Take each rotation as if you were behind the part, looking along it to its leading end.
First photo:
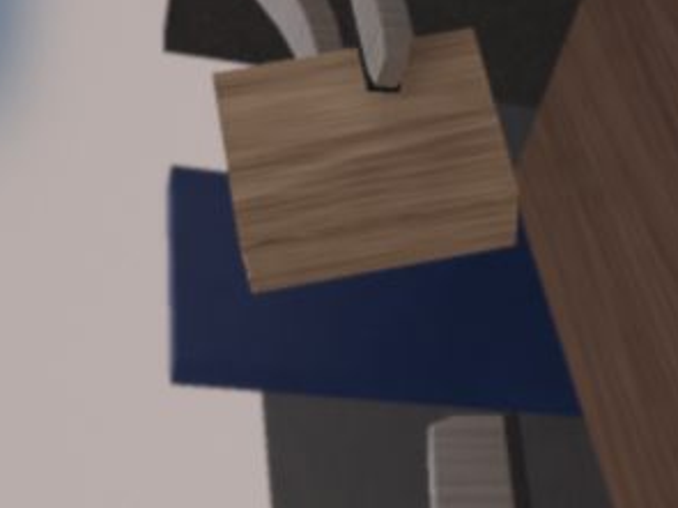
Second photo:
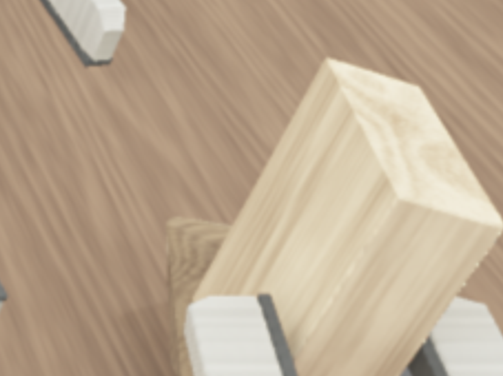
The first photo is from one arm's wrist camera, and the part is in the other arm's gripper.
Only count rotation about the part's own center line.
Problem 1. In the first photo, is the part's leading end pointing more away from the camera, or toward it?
Toward
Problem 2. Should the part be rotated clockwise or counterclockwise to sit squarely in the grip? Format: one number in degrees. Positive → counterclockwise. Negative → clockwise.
18
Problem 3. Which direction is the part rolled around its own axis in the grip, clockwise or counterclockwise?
Clockwise
